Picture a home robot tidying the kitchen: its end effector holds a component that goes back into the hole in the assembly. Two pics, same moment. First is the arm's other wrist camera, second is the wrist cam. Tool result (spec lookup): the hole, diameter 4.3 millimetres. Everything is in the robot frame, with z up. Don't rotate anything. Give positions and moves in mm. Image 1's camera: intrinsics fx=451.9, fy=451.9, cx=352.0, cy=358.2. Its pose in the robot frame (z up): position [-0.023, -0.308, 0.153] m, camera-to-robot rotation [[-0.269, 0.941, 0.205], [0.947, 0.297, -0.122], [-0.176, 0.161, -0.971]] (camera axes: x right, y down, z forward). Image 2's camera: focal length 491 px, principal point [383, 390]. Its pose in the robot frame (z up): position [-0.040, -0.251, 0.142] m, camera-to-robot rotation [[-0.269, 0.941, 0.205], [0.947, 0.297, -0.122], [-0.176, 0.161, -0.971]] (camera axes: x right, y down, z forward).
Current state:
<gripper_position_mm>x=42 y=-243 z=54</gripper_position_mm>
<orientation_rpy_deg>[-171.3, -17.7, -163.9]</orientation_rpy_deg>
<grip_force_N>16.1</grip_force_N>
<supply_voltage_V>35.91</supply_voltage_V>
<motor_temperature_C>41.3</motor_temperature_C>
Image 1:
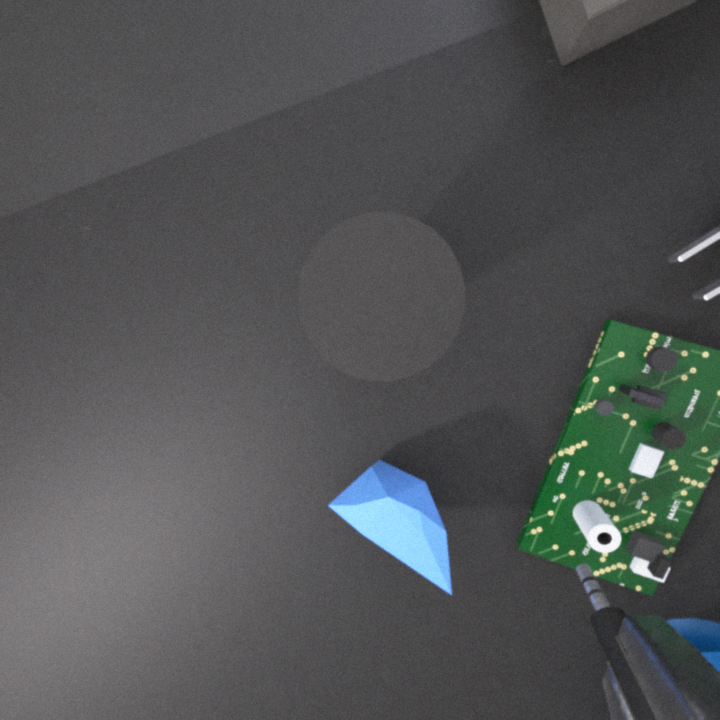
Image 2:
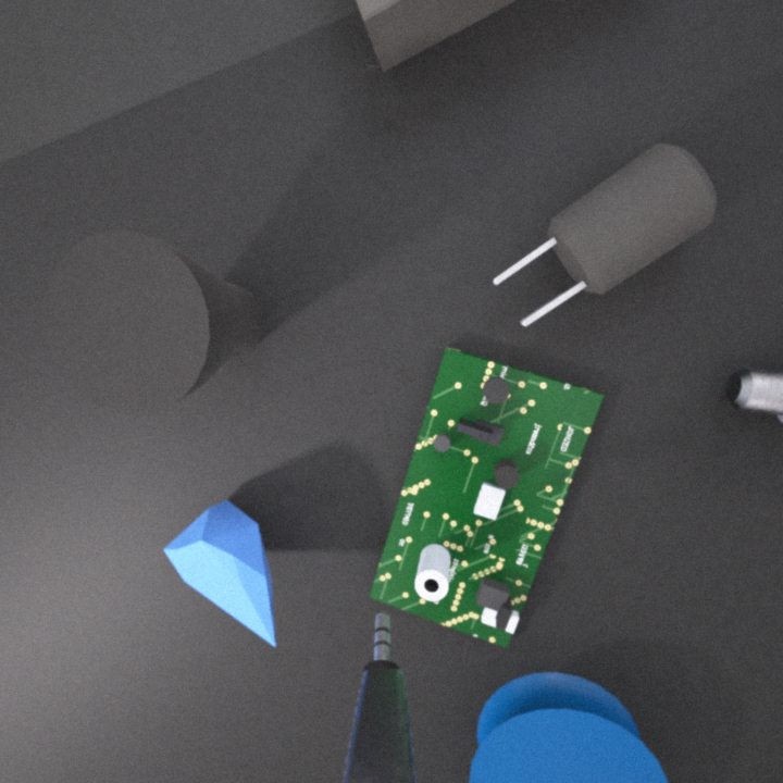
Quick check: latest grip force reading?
16.1 N

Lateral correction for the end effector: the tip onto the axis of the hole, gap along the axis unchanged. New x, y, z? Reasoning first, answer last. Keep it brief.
Now at x=42 y=-243 z=54
Move by x=-3 y=10 z=0
x: 42 - 3 = 39
y: -243 + 10 = -233
z: 54 + 0 = 54
=> x=39 y=-233 z=54

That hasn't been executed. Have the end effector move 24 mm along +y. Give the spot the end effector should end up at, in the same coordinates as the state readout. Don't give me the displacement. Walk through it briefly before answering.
Now at x=42 y=-243 z=54
Move by x=0 y=24 z=0
x: 42 + 0 = 42
y: -243 + 24 = -219
z: 54 + 0 = 54
=> x=42 y=-219 z=54
